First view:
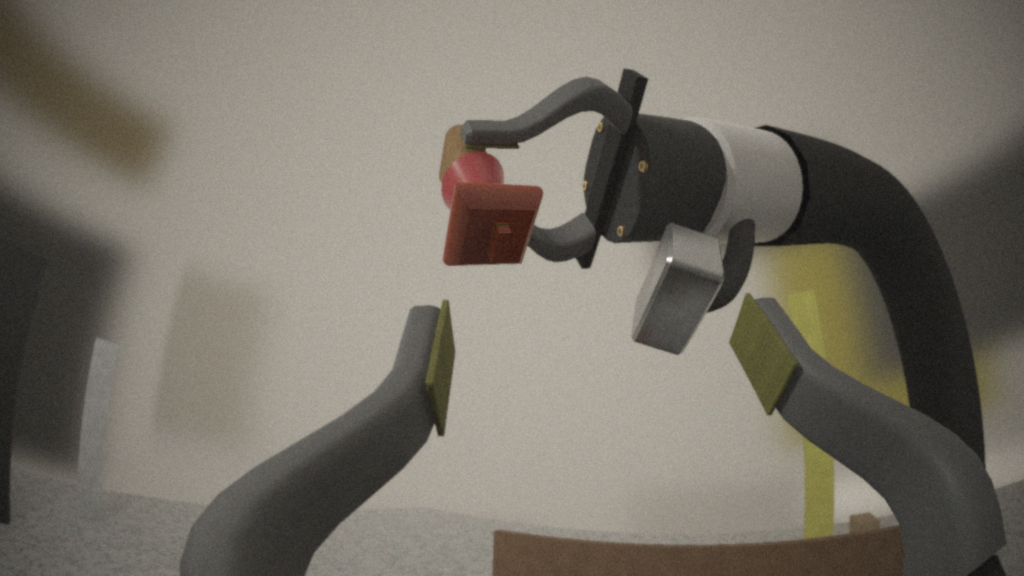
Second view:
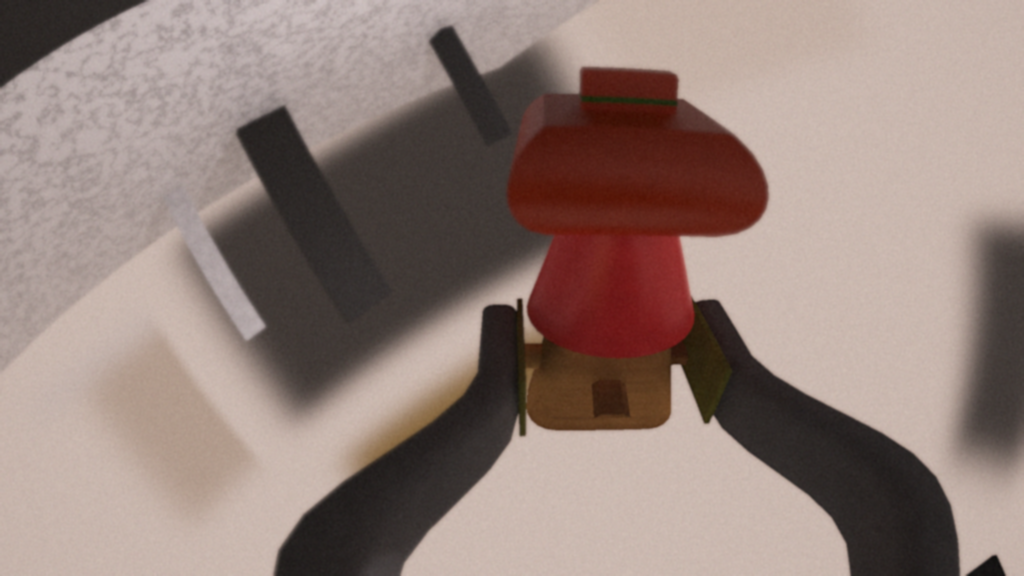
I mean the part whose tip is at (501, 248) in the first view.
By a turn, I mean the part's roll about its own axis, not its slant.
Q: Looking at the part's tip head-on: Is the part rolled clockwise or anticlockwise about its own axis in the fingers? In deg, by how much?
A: clockwise, 4 degrees
